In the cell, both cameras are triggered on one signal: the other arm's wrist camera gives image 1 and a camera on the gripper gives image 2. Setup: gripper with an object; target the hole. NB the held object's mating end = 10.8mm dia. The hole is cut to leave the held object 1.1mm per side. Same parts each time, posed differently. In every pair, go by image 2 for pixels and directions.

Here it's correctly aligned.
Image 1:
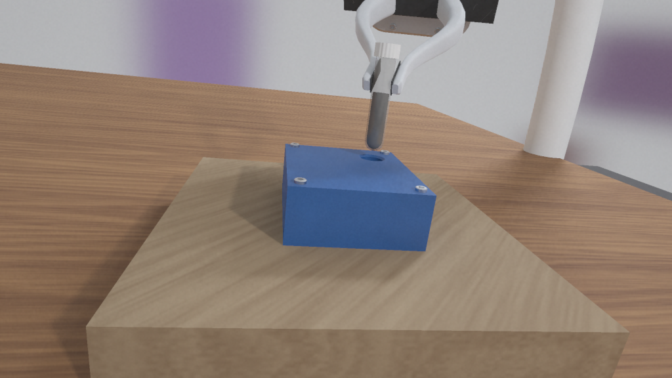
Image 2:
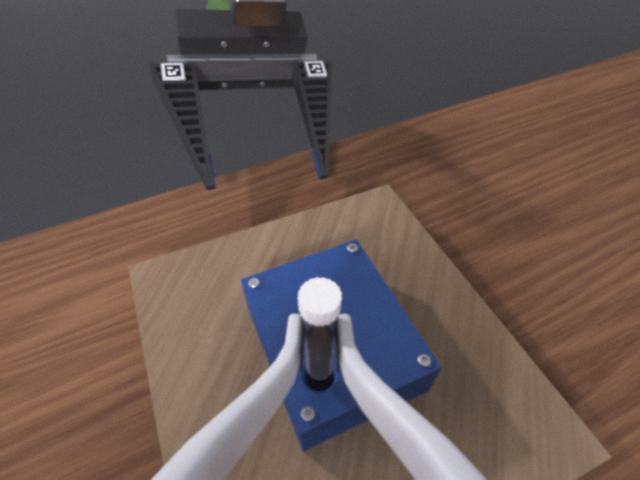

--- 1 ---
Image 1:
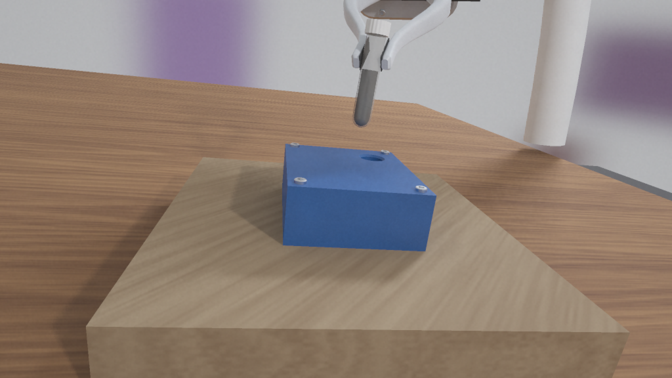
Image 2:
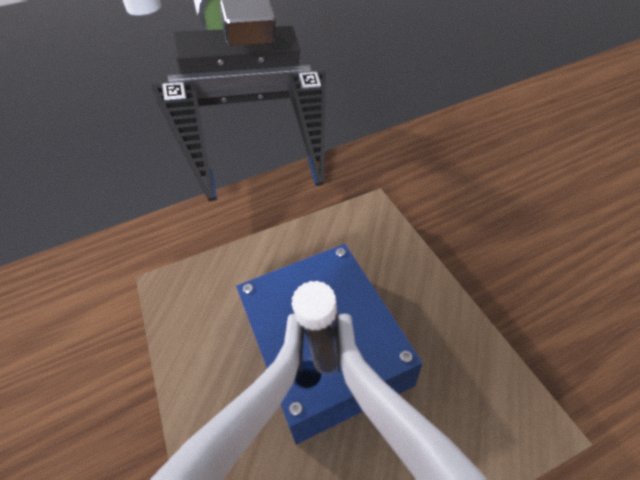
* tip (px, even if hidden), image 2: (328, 365)
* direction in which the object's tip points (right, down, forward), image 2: [0.09, 0.59, 0.80]
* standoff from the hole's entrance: 16 mm

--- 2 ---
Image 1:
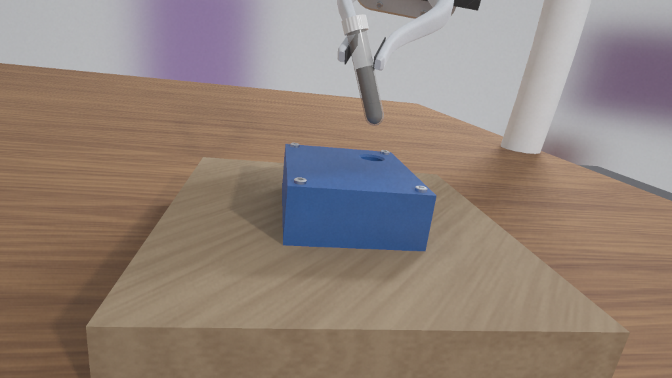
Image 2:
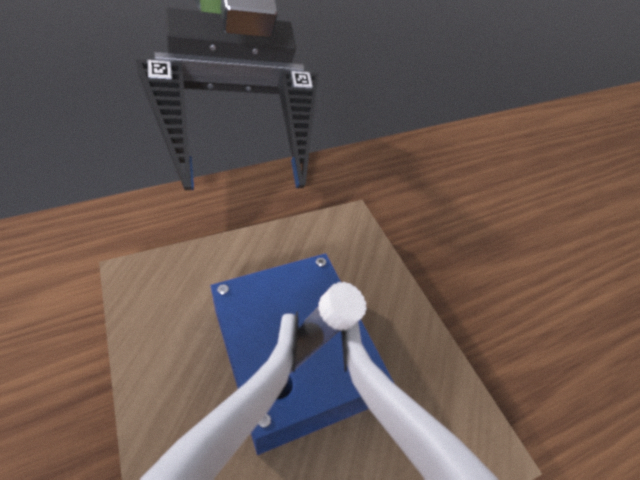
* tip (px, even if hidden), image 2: (279, 365)
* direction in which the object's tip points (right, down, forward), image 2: [-0.44, 0.57, 0.70]
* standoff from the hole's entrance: 19 mm

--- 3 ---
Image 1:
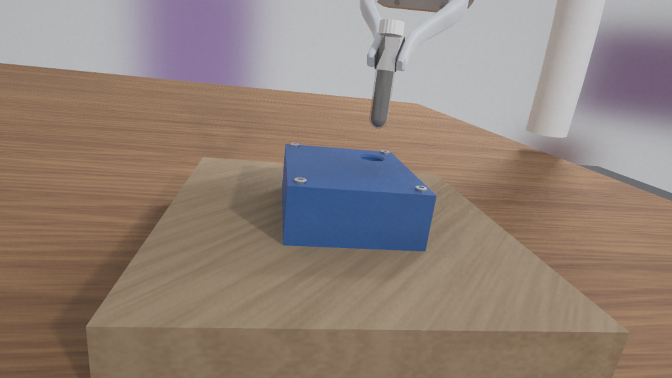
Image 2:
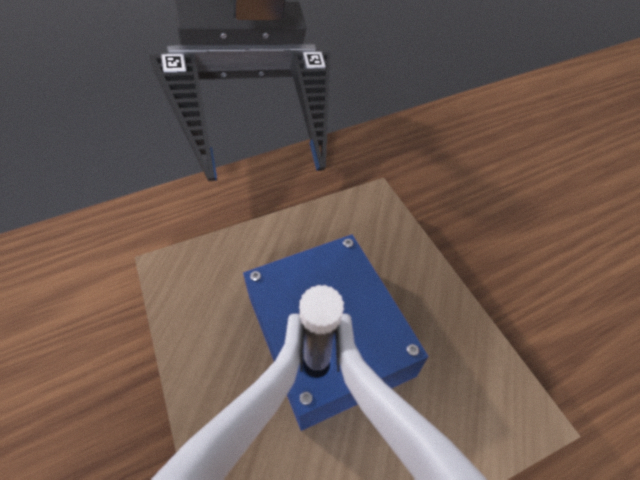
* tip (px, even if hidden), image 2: (317, 360)
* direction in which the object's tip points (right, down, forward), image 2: [-0.03, 0.54, 0.84]
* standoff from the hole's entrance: 16 mm
